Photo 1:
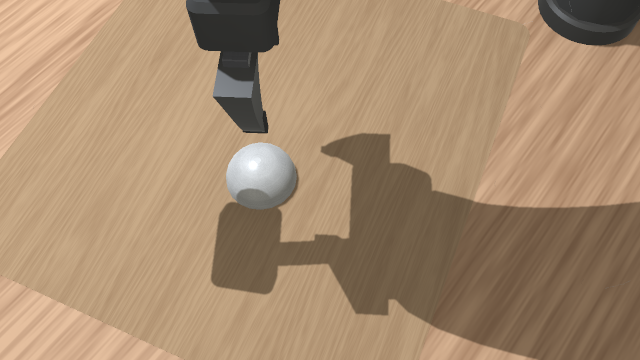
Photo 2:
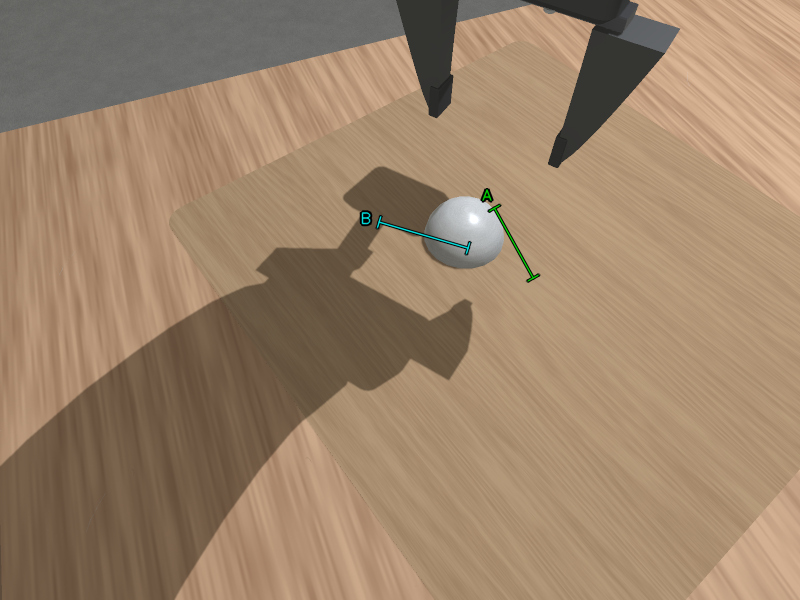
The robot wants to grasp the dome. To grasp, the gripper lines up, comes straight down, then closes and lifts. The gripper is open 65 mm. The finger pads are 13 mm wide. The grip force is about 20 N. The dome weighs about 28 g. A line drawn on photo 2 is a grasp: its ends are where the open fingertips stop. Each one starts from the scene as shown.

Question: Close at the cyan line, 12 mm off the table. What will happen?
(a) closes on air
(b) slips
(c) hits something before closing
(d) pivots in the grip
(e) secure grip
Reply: c

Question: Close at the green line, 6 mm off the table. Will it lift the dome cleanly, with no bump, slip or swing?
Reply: No
